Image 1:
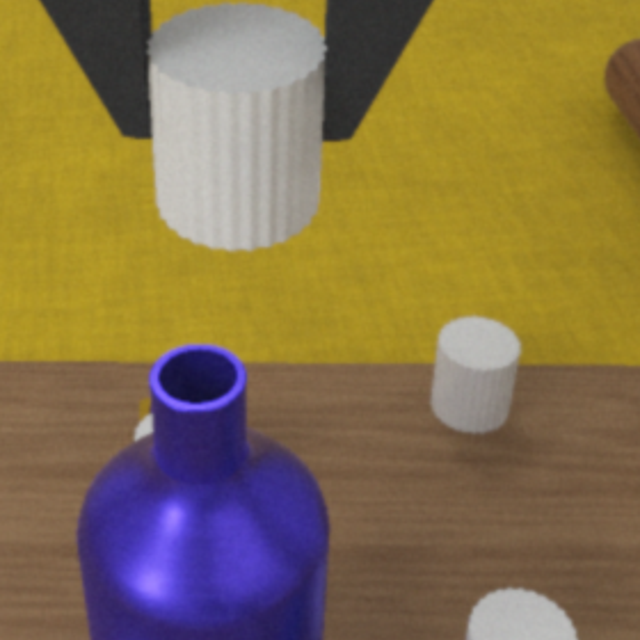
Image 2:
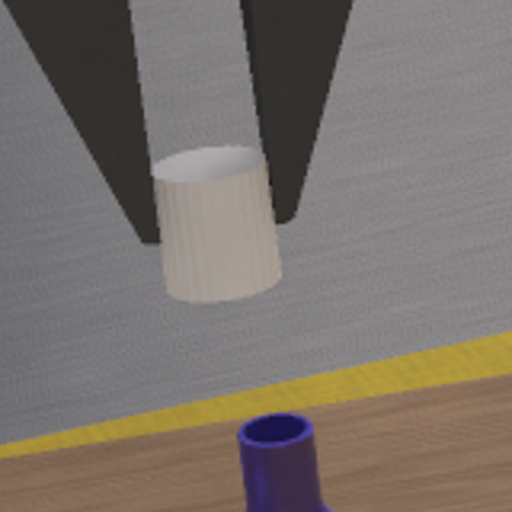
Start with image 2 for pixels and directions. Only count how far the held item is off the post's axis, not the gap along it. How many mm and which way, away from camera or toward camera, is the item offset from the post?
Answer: 1.1 mm toward the camera.

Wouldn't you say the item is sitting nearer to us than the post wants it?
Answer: Yes

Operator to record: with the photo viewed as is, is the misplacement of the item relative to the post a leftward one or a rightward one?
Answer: Leftward

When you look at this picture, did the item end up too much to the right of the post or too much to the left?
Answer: left

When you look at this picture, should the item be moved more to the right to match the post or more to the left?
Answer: right

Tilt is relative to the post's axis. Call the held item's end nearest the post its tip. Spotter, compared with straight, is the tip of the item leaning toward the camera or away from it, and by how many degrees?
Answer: Toward the camera, 4.0°

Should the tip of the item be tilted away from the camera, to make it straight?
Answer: Yes
